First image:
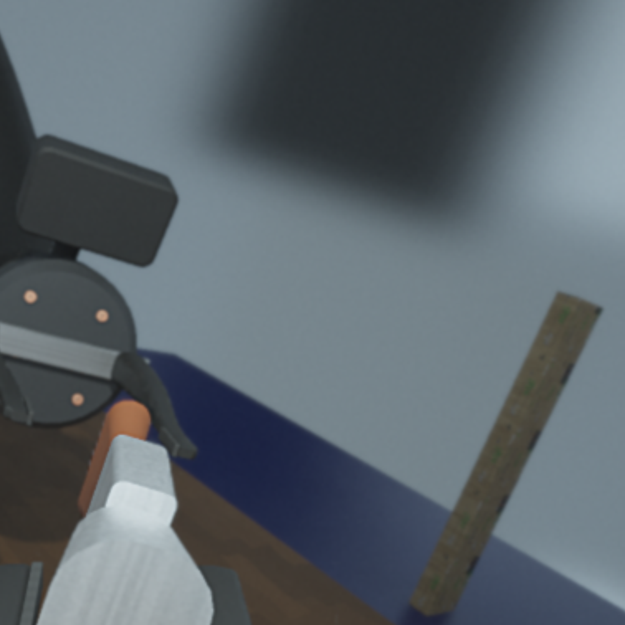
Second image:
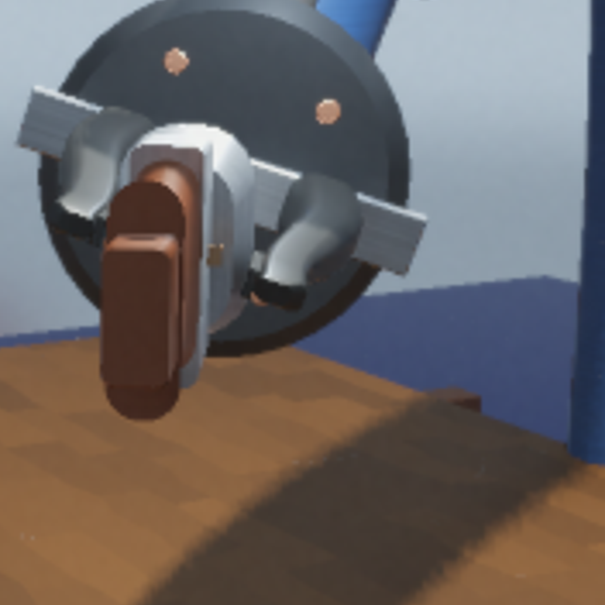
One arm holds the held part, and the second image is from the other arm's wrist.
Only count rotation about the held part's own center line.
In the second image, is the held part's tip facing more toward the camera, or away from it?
toward
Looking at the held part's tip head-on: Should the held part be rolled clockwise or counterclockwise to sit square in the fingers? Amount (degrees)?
17° clockwise
